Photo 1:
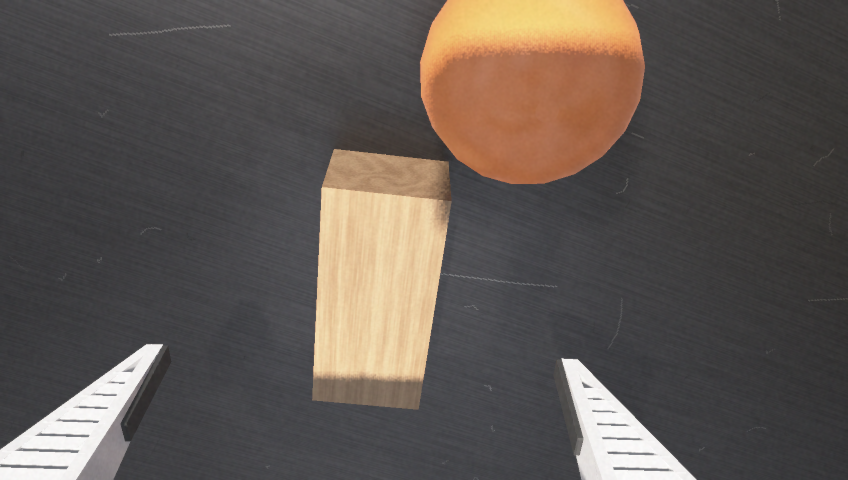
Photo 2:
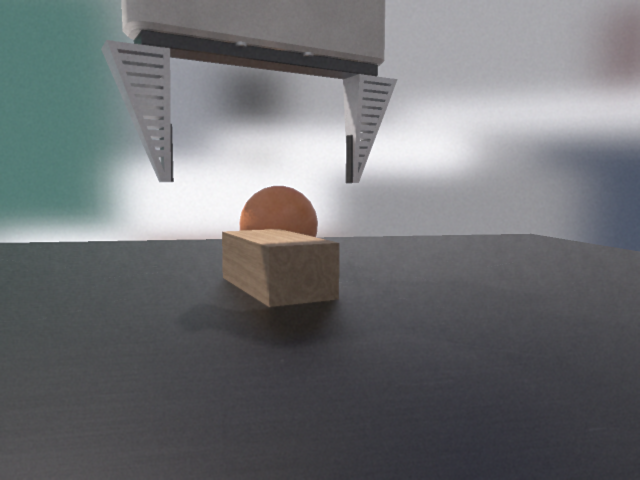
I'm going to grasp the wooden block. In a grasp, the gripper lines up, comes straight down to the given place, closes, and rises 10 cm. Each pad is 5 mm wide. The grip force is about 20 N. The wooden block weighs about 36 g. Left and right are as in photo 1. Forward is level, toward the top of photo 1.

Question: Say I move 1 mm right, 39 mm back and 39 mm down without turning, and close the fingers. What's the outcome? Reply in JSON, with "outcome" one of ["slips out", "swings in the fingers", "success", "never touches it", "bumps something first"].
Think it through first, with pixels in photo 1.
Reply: Open fingertips: (237, 369) and (523, 379)
Their height above the table: 12 mm
Way in: clear.
The fingers overlap it by 13 mm from their tips.
Width at the pads: 32 mm
Once gripped, the pads press on it head-on.
Weight: about 36 g
Center of mass: (378, 284), 36 mm horizontally from the middle of where it's gripped
The pads can hold that.
Answer: {"outcome": "success"}
